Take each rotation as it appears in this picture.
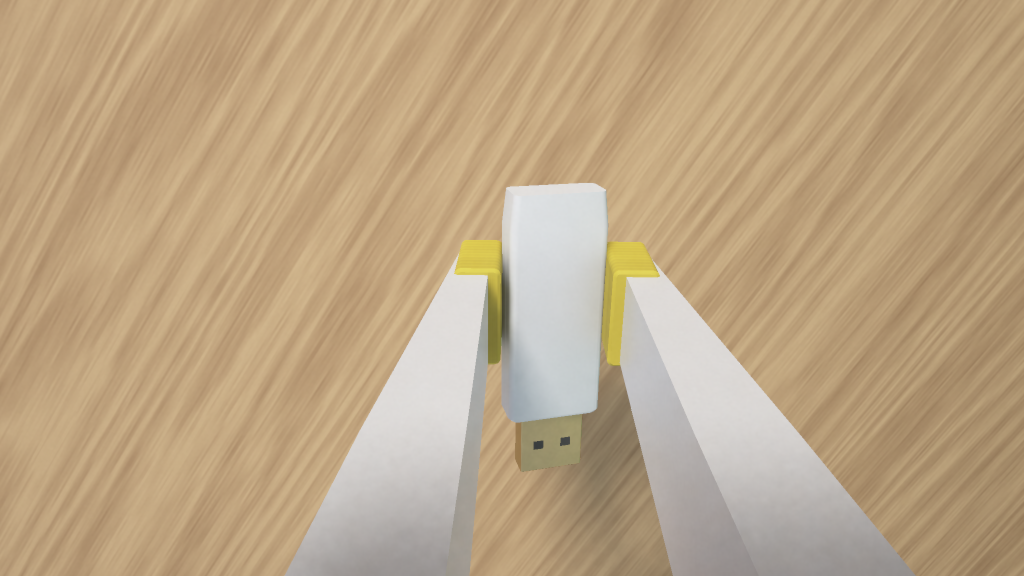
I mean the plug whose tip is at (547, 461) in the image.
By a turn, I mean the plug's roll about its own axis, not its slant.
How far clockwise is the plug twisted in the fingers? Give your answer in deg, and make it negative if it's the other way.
-15
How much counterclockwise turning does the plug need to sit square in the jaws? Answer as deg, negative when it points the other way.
-15
